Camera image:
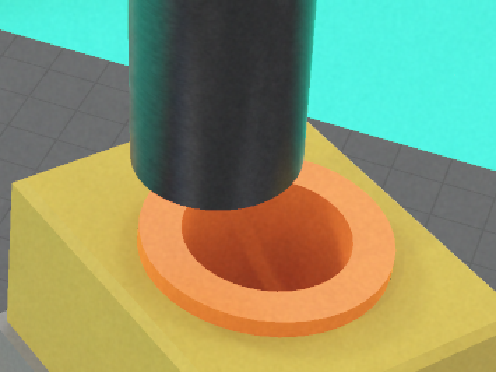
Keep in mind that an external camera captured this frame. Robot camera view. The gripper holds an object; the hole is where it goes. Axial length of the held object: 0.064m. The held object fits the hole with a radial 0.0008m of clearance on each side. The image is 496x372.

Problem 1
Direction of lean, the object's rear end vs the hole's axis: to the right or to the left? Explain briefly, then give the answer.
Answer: Tip at (216, 153)
20 mm back along its center line: (221, 19)
If it were straight, that would be at (236, 18)
The difference has a component of 14.9 px to the left
At about 8.48 px/mm, that's 14.9 / 8.48 = 1.8 mm
Its rear end leans asin(1.8 / 20) = 5° that way, so its tip points to the right
Answer: left

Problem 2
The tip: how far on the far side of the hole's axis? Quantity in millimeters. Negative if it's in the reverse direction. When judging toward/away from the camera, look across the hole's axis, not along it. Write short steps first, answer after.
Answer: Tip at (216, 153), hole at (267, 232)
Gap along the axis ≈ 17.2 mm
Pushed straight in, it lands at (201, 255)
Its miss has a component of 32.9 px nearer to the camera
Scale that way ≈ 4.83 px/mm
Offset = 32.9 / 4.83 = 6.8 mm
Answer: -6.8

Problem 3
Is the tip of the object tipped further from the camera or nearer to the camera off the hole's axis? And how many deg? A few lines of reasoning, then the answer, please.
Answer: If it were straight, the object would be seen about 52° from end-on
It's seen about 51° from end-on
Its rear end leans 52 - 51 = 1° nearer to the camera, so its tip points further from the camera
Answer: further, 1°

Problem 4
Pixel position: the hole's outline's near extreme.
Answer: (258, 290)

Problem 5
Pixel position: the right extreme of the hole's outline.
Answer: (353, 246)

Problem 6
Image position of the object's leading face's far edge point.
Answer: (226, 100)

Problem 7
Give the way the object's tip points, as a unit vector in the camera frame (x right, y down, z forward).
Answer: [0.03, 0.67, 0.74]

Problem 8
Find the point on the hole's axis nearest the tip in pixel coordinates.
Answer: (285, 131)
